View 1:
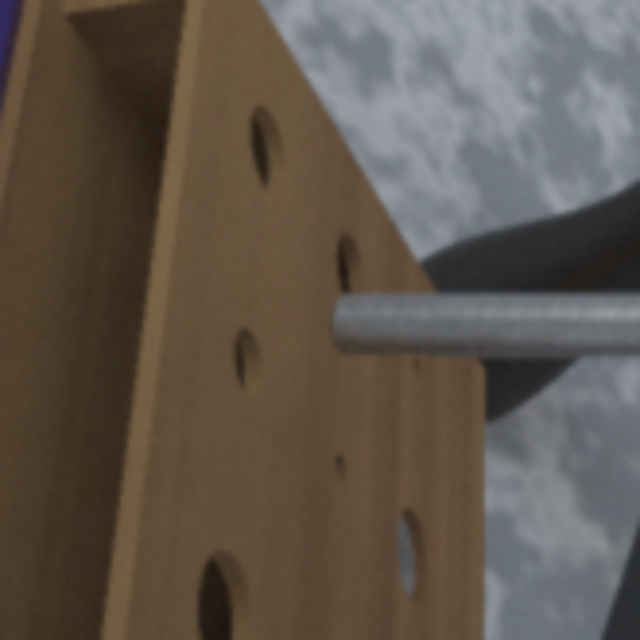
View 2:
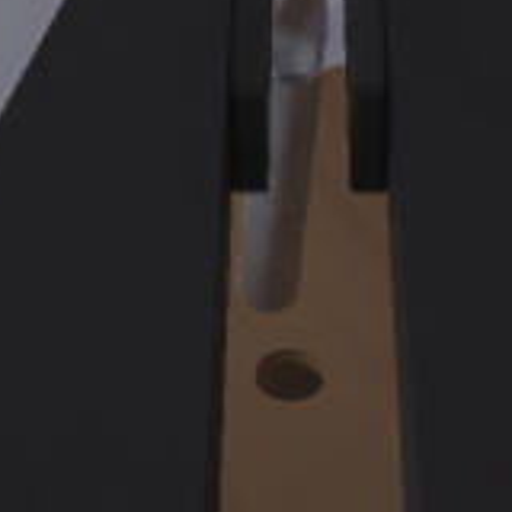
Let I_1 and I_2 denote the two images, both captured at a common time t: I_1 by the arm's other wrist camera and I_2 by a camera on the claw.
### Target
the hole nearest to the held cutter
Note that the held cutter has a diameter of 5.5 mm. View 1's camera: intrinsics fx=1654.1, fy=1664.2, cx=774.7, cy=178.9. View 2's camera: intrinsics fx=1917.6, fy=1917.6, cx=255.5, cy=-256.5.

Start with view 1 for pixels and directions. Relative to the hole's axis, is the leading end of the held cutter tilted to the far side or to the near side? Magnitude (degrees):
Far side, 5°
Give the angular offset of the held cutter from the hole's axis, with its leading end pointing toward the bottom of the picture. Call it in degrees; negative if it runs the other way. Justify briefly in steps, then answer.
Leading end at [340, 324]
20 mm back along its center line: [555, 325]
If it were straight, that would be at [558, 290]
The difference has a component of 34.5 px toward the bottom of the picture
At about 11.35 px/mm, that's 34.5 / 11.35 = 3.0 mm
Its rear end leans asin(3.0 / 20) = 9° that way, so its leading end points toward the top of the picture
Answer: -9
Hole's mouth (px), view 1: [248, 362]
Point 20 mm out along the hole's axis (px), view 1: [464, 328]
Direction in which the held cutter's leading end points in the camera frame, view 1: [-0.99, 0.01, 0.15]
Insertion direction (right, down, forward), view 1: [-0.99, 0.16, 0.05]
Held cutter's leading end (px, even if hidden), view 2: [267, 290]
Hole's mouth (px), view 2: [289, 374]
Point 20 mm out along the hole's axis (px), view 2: [287, 198]
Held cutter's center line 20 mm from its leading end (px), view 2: [283, 133]
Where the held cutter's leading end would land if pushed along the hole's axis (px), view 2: [269, 366]
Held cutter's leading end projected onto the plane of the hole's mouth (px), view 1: [244, 339]
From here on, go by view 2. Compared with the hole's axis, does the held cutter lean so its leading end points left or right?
Left
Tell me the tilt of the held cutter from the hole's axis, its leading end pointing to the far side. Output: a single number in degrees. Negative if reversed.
9
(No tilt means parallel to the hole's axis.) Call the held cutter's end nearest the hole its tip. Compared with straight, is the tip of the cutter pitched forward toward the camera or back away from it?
The tip is pitched back away from the camera.
